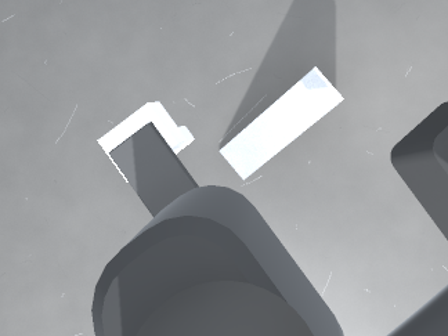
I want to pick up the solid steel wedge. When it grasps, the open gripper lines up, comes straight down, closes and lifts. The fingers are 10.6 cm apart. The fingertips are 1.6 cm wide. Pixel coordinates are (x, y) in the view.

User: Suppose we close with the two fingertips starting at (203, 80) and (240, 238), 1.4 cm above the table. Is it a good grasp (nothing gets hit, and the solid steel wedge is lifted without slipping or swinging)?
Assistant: No.
